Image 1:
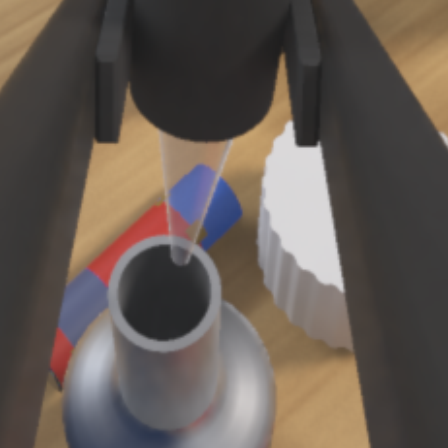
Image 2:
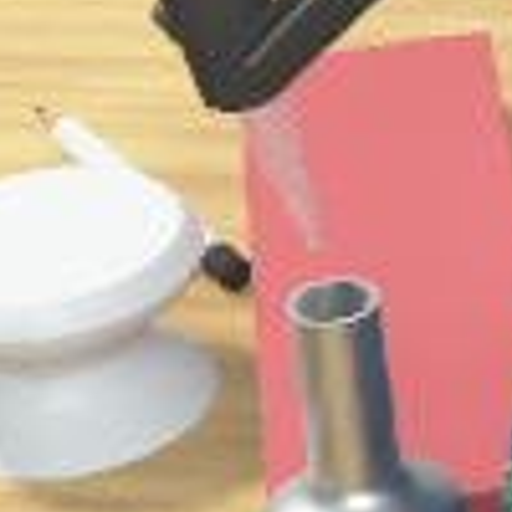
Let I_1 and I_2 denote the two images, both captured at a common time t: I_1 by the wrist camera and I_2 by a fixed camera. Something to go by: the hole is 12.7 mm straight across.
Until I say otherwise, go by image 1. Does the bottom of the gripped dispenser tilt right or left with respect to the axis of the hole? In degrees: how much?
left, 5 deg

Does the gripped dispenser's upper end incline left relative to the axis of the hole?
no

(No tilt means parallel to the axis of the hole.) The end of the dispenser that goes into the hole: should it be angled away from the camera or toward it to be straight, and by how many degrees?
Away from the camera, 11°
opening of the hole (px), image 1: (164, 291)
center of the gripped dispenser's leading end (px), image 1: (180, 257)
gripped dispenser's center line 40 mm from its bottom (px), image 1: (207, 34)
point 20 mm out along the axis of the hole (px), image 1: (161, 225)
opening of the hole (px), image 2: (332, 301)
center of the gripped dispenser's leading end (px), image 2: (316, 243)
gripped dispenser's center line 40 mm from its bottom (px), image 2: (233, 41)
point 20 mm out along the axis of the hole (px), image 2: (317, 194)
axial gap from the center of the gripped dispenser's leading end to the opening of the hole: 10.1 mm
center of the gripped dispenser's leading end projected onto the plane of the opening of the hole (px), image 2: (324, 297)
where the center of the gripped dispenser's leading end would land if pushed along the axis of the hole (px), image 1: (181, 289)

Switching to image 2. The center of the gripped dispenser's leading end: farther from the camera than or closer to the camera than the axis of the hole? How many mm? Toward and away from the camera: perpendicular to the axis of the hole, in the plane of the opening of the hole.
farther, 1.8 mm

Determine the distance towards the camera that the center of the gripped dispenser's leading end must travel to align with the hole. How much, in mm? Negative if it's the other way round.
1.8

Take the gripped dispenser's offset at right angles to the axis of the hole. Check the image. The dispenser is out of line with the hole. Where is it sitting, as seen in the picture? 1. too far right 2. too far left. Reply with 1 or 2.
2
